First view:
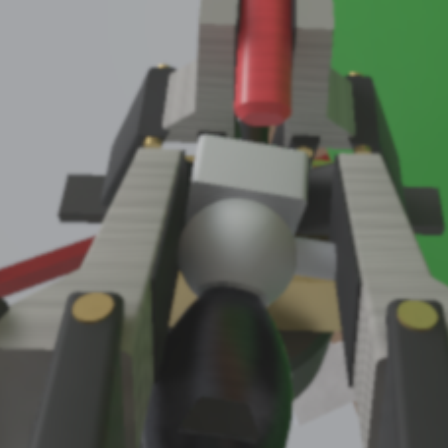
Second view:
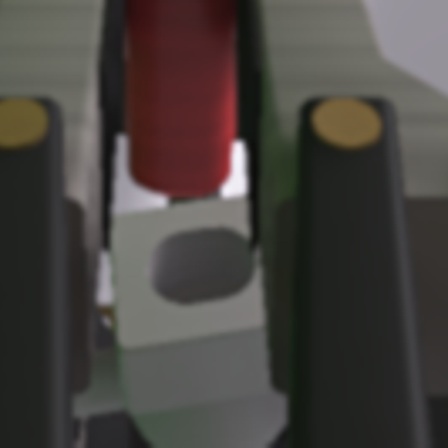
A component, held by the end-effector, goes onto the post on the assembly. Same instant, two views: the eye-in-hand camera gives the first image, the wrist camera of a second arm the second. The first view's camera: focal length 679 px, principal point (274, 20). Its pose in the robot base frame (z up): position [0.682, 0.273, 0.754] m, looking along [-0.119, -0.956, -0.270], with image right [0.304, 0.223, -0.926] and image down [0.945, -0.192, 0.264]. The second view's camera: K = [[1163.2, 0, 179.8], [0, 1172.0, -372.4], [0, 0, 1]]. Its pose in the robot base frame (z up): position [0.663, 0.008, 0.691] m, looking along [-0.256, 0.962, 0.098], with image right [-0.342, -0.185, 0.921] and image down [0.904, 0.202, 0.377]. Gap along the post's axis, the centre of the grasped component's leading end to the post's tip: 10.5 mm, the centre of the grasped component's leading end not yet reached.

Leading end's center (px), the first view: (248, 168)
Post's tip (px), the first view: (263, 119)
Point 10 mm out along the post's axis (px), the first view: (261, 166)
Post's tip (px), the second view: (179, 180)
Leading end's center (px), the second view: (202, 264)
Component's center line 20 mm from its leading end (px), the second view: (213, 386)
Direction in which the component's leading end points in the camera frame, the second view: [-0.07, -0.92, -0.39]
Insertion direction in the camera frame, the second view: [0.00, -0.97, -0.24]
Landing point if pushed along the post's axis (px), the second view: (202, 181)
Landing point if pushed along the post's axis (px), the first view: (250, 119)
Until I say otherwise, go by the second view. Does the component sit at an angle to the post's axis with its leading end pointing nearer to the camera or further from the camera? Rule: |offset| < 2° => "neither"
Nearer
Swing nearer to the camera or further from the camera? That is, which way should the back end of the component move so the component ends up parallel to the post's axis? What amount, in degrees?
9° nearer
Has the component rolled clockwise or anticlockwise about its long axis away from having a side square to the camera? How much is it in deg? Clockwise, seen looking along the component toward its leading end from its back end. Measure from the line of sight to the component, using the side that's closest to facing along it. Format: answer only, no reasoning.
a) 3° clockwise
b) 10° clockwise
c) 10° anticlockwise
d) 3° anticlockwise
a
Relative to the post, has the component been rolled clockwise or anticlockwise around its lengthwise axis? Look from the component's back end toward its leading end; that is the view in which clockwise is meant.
Clockwise
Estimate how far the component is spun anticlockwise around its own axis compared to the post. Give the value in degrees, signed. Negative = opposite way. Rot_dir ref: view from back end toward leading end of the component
-8
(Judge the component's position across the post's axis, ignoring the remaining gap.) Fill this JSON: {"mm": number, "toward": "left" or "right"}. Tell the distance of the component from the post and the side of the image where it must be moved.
{"mm": 2.5, "toward": "left"}
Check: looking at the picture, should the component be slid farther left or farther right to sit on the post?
Farther left
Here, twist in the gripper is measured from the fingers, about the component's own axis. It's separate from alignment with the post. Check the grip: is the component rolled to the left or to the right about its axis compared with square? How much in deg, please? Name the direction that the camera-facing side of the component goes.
8° right
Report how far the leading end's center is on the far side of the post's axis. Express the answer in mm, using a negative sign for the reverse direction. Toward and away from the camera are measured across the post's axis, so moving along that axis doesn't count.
-0.2
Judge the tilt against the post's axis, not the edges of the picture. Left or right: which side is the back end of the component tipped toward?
Right
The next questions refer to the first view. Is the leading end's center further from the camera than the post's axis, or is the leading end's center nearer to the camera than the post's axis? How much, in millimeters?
0.2 mm further
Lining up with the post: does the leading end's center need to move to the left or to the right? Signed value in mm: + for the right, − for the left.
+2.5
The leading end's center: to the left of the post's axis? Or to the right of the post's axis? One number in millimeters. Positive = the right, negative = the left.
-2.5
